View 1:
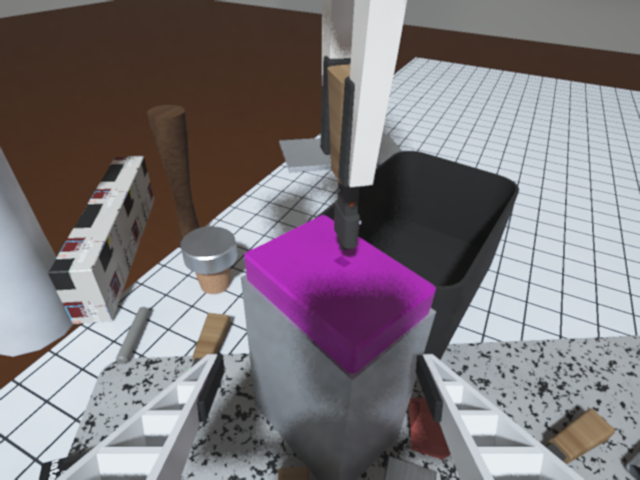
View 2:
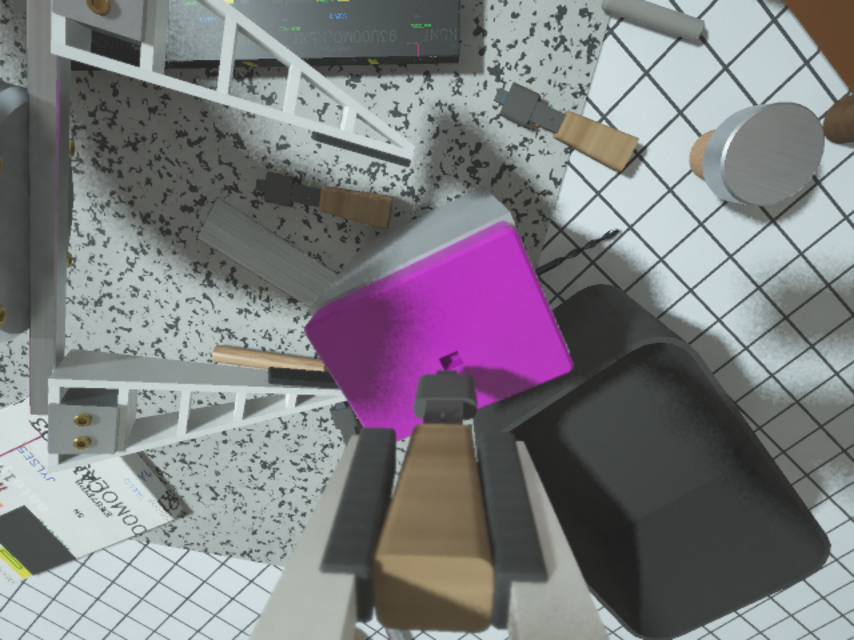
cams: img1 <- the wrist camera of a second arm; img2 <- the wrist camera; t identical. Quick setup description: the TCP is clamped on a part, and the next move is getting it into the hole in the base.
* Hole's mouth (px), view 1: (342, 261)
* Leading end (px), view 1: (344, 245)
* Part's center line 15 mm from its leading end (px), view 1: (346, 215)
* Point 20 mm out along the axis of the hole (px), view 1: (345, 222)
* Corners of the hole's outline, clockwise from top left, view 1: (333, 260), (341, 255), (351, 263), (343, 267)
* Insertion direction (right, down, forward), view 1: [-0.03, 0.79, 0.61]
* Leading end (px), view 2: (447, 376)
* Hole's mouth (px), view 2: (451, 361)
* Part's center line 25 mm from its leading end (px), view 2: (443, 425)
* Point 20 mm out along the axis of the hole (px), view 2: (452, 396)
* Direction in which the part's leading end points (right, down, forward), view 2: [0.07, -0.32, 0.95]
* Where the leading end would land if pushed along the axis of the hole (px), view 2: (447, 361)
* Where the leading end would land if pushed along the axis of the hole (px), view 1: (343, 263)

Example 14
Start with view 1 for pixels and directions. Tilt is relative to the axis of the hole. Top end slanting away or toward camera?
toward

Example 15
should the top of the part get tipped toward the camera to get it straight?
no

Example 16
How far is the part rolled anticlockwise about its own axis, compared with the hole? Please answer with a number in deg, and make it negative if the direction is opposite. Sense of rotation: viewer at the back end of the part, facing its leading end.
-25

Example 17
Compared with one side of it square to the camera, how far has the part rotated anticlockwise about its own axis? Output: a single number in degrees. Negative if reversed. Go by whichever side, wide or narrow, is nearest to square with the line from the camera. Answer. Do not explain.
22

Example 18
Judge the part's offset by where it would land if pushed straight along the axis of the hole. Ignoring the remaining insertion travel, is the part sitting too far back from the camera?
No.

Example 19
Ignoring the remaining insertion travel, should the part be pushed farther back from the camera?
Yes.

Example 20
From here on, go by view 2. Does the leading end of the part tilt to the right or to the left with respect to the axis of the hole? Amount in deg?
2 degrees right

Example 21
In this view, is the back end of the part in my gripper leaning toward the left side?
Yes

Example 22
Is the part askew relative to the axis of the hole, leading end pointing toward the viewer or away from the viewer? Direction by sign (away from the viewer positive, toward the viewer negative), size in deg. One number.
2

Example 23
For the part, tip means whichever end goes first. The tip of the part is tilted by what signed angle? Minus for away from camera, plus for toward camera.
-2°
